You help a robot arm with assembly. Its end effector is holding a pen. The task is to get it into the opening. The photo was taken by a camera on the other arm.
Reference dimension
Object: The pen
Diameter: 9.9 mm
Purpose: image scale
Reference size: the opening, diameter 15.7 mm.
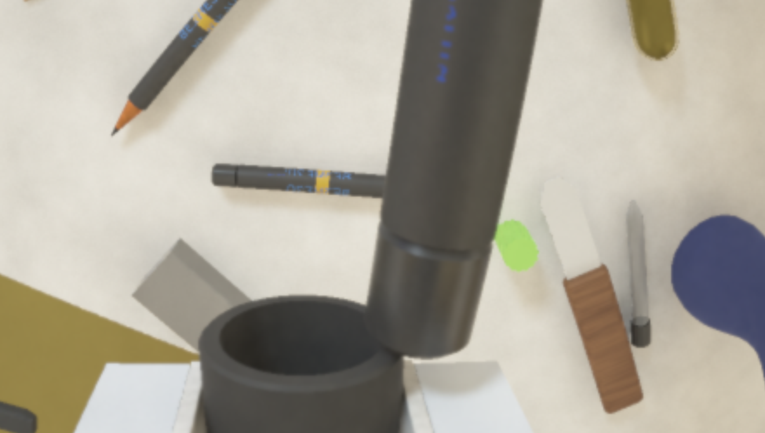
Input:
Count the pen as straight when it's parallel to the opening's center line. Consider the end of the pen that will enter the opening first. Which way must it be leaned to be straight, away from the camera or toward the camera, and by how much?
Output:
Toward the camera, 6°
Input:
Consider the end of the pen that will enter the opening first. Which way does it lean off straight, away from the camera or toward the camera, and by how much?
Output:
Away from the camera, 6°
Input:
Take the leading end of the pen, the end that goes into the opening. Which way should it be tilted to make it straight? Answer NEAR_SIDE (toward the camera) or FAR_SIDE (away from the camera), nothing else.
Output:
NEAR_SIDE
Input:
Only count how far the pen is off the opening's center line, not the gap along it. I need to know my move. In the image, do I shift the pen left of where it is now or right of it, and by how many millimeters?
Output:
Left of it, 11 mm
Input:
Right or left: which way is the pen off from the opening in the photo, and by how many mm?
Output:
Right, 11 mm
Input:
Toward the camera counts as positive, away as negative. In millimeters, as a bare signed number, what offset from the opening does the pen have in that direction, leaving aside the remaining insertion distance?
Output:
2
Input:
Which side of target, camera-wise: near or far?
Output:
Near.
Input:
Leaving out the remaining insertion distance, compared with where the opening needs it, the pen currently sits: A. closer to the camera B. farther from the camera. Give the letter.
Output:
A
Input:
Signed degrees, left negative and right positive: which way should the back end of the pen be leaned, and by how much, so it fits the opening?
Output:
-6°
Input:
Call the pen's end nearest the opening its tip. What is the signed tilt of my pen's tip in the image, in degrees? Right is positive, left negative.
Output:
-6°
